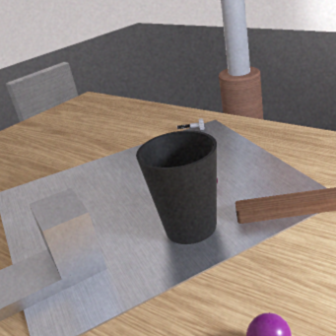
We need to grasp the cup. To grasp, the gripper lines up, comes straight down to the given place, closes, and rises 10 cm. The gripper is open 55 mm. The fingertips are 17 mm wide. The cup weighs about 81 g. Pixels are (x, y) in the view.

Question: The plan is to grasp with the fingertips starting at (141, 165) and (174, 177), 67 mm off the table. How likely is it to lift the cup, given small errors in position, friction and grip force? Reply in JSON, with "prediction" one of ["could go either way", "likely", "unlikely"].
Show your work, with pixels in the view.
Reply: Way in: clear.
The fingers overlap it by 38 mm from their tips.
Width at the pads: 10 mm
Once gripped, the pads press on it about 15° from head-on.
Weight: about 81 g
Center of mass: (184, 192), 38 mm horizontally from the middle of where it's gripped
The pads can hold that.
Answer: {"prediction": "likely"}
